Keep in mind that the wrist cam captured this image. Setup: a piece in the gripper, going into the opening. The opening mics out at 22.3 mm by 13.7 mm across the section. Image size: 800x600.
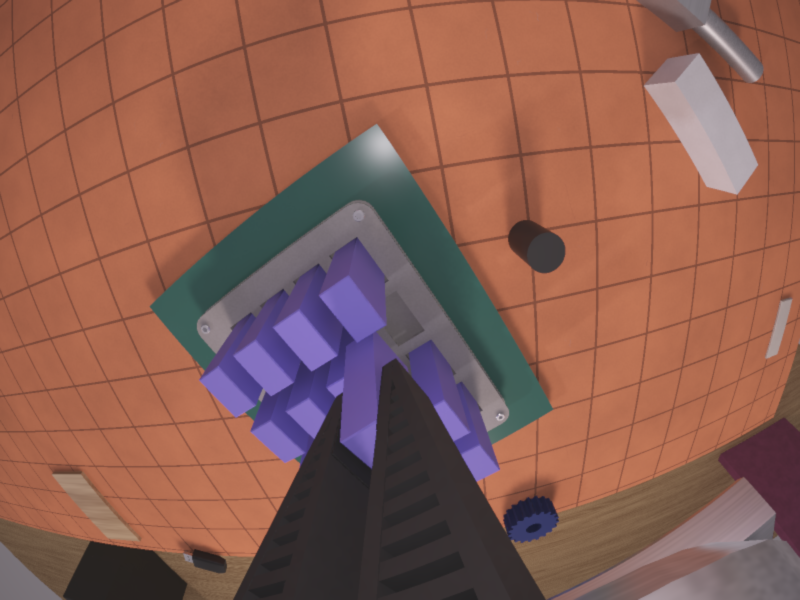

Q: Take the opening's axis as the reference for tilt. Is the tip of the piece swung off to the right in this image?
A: No.
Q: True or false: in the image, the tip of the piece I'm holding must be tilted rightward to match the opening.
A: True
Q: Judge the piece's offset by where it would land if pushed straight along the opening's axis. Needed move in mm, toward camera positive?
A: -2.6 mm
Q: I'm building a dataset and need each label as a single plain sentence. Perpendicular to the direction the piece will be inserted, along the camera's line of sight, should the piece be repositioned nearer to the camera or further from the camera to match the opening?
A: It should be repositioned further from the camera.
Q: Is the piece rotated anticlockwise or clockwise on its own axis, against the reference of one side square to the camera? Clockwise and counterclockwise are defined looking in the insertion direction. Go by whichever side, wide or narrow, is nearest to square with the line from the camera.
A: anticlockwise
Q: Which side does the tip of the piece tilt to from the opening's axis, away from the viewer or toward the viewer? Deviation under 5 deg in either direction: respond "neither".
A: neither
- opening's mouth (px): (397, 319)
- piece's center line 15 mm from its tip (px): (379, 380)
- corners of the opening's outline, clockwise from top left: (368, 308), (396, 290), (424, 330), (398, 346)
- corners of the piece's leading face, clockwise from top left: (346, 345), (372, 326), (407, 367), (382, 384)
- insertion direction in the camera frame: [-0.06, -0.38, 0.93]
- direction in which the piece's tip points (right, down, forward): [-0.10, -0.35, 0.93]
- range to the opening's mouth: 16.7 cm
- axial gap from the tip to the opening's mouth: 34.1 mm
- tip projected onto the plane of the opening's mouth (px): (377, 315)
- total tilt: 3 deg
